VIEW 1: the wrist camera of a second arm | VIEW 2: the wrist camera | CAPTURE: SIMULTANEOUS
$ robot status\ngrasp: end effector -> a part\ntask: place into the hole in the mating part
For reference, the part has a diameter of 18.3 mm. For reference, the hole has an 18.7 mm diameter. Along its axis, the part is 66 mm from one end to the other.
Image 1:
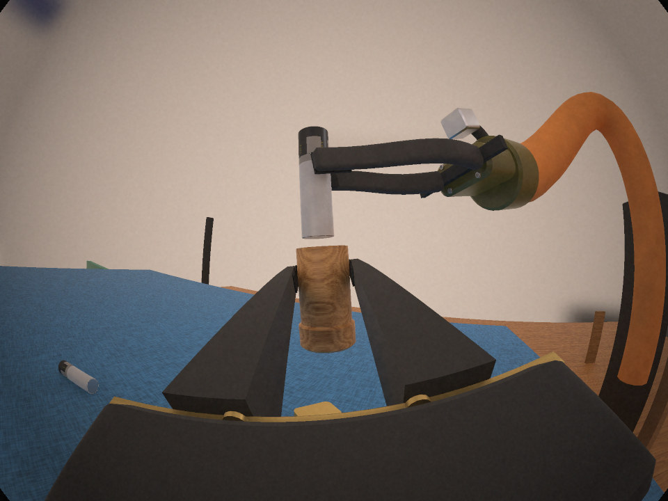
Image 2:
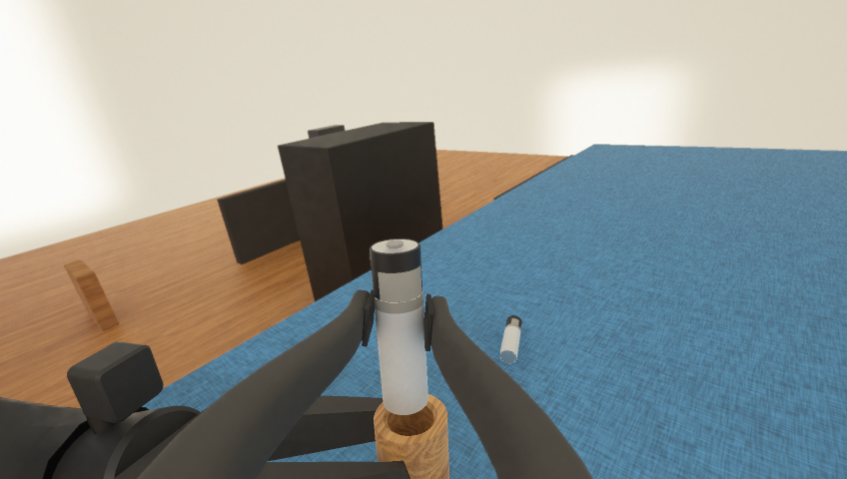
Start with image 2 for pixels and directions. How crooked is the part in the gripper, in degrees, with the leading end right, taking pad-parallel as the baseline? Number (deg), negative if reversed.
7.9
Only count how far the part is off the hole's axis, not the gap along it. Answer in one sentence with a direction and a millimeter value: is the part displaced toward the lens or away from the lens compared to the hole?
It is displaced 2.5 mm away from the lens.
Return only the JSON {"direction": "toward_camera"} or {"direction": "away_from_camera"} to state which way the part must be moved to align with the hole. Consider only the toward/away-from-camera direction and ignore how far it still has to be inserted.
{"direction": "toward_camera"}
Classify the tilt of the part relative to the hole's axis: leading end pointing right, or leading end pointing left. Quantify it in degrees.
0.0 deg
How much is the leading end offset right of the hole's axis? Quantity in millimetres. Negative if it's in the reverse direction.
-1.5
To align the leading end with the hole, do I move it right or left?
Right
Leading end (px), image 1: (318, 237)
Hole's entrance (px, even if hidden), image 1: (322, 247)
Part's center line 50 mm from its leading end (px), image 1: (313, 154)
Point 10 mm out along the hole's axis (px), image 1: (321, 230)
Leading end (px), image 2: (405, 400)
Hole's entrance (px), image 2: (410, 415)
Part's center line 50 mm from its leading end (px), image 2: (397, 284)
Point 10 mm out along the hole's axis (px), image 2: (409, 394)
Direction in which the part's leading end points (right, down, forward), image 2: [0.05, 0.96, 0.27]
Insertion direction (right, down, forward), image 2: [0.05, 0.96, 0.27]
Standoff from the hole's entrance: 5.5 mm
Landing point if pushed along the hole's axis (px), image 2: (406, 411)
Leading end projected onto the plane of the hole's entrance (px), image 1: (318, 247)
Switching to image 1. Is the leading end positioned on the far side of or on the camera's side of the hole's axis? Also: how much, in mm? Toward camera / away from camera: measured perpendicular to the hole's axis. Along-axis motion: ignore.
Camera's side, 2.3 mm
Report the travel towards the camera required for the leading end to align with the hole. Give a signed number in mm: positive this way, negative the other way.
-2.3
